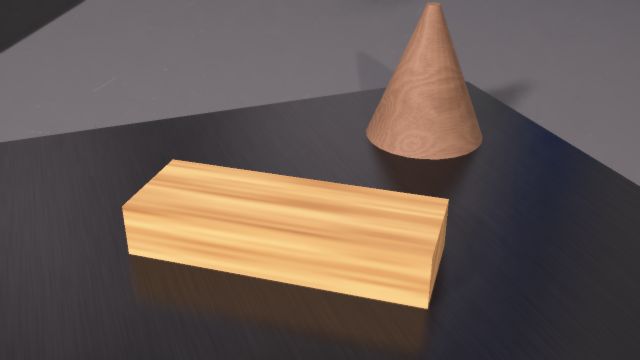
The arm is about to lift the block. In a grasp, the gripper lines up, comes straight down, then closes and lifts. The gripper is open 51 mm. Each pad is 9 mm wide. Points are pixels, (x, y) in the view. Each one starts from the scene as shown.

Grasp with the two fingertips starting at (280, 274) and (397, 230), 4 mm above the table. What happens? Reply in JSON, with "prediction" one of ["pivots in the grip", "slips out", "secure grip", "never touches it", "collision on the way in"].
{"prediction": "collision on the way in"}

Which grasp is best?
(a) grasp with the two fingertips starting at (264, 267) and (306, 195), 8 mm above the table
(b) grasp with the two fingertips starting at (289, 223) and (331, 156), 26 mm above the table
(a)

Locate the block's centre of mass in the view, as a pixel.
(287, 226)

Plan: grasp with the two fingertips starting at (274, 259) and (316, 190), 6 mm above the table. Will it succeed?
No.

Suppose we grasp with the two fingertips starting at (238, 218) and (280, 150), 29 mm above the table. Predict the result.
The fingers miss it, and close on air.

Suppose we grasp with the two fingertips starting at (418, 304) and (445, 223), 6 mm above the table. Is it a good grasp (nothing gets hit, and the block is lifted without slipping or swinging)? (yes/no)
yes
